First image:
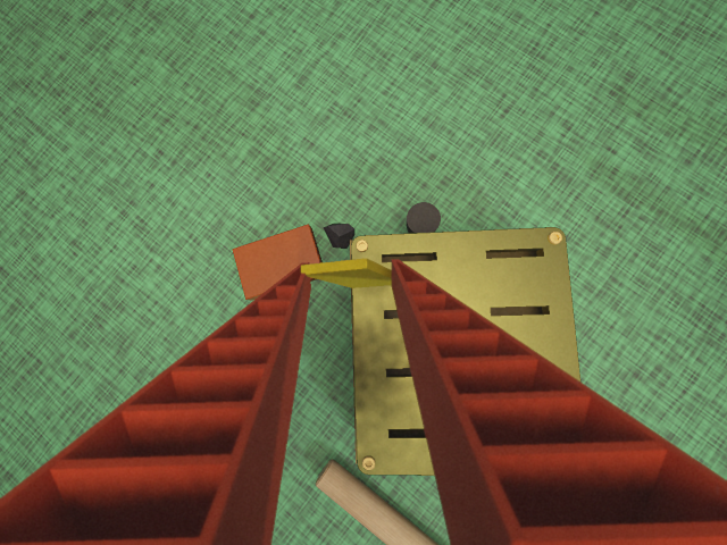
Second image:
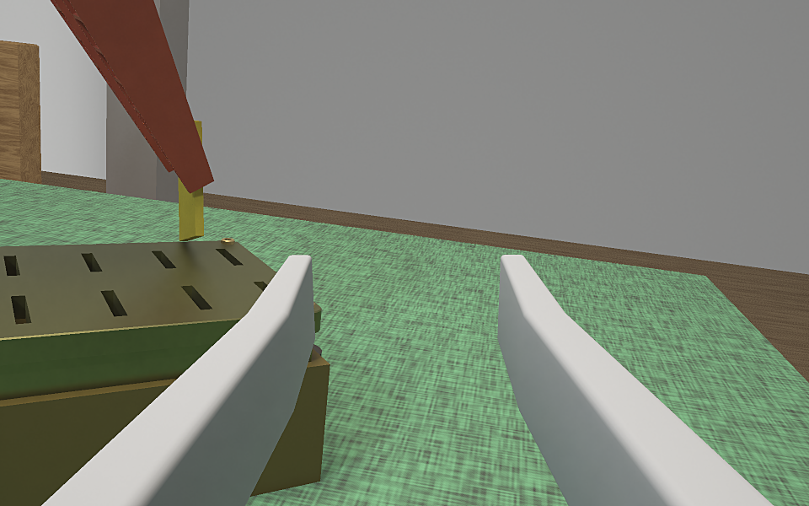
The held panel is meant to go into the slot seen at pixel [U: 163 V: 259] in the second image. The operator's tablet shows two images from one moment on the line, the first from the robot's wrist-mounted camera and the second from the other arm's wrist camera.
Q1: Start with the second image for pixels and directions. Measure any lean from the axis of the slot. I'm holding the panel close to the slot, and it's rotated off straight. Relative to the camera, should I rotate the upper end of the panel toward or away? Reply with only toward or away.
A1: toward
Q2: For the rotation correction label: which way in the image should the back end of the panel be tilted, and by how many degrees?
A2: Right, 2°
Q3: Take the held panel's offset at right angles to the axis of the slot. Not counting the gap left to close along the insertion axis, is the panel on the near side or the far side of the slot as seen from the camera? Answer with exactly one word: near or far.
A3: far
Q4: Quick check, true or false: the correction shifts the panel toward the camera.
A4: True
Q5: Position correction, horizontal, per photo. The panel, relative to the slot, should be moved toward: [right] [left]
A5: Left
